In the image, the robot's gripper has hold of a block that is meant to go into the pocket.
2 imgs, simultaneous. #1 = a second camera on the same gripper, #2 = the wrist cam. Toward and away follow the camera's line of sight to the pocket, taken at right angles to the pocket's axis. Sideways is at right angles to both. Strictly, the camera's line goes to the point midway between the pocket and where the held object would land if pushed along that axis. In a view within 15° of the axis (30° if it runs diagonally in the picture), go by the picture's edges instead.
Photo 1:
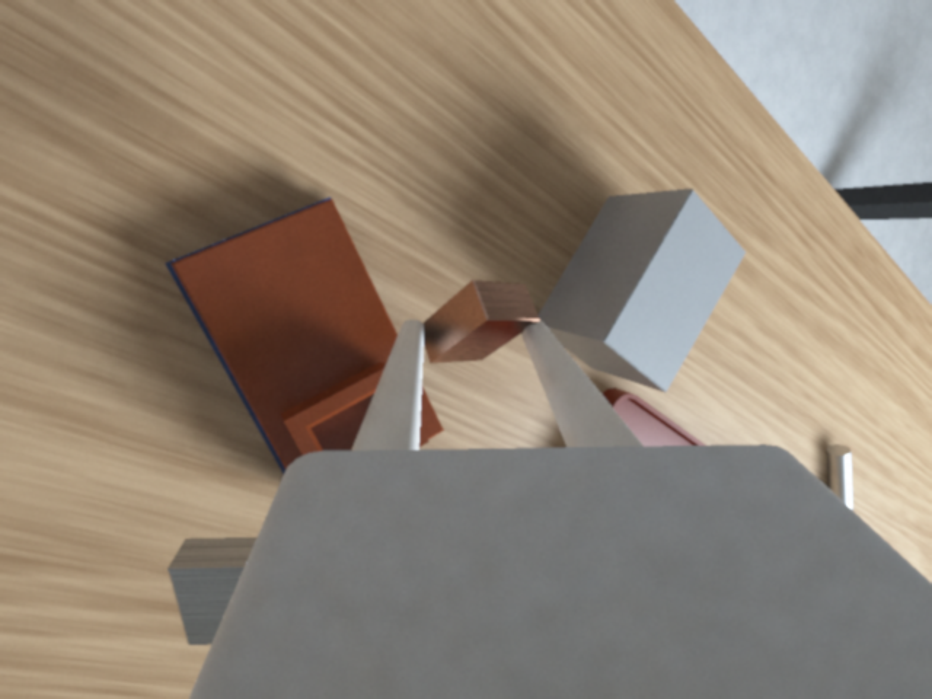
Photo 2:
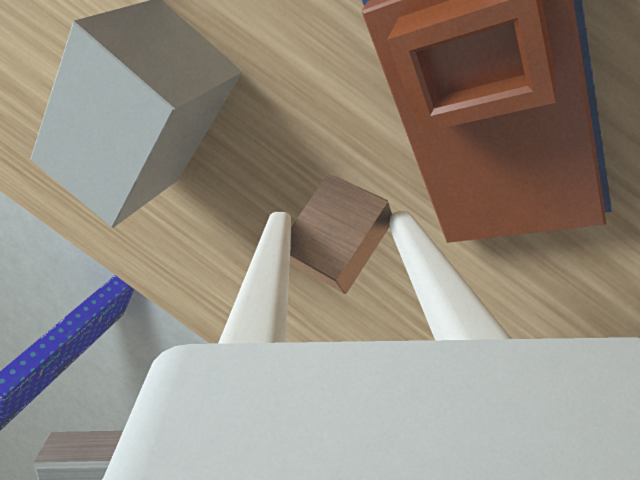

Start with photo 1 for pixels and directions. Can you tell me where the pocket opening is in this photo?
(360, 432)
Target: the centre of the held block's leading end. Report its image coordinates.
(450, 344)
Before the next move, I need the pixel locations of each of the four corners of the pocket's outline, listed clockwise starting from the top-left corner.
(311, 428), (383, 389), (406, 435), (336, 476)
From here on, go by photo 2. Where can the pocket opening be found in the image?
(470, 70)
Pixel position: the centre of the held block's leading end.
(362, 195)
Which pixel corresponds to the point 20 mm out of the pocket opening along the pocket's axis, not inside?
(461, 105)
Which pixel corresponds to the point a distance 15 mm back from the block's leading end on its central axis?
(334, 237)
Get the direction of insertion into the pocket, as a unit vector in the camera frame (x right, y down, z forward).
[0.30, -0.66, 0.69]
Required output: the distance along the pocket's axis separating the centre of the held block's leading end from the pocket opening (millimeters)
27.2
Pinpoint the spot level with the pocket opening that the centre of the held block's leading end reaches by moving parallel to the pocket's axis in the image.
(383, 145)
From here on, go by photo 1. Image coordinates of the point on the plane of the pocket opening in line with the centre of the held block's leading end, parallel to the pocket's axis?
(422, 343)
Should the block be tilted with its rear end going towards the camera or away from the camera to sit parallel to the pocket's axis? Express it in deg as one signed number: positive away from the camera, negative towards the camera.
-7
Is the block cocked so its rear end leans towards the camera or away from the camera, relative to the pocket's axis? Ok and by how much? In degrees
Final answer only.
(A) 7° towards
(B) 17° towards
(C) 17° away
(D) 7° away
D
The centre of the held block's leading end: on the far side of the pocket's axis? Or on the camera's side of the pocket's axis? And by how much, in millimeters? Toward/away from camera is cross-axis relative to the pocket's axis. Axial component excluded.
9.3 mm to the far side
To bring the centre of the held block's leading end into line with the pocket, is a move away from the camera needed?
No
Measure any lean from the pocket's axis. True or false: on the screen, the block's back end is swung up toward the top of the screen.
True
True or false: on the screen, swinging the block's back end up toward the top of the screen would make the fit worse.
True
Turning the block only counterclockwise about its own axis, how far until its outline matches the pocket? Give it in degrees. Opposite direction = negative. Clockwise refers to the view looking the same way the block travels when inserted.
21
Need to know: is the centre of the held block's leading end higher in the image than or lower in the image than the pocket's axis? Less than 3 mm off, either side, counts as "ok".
Higher
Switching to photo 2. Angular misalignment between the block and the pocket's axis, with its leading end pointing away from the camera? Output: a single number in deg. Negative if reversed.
-31
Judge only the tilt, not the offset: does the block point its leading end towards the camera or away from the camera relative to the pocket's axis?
Towards
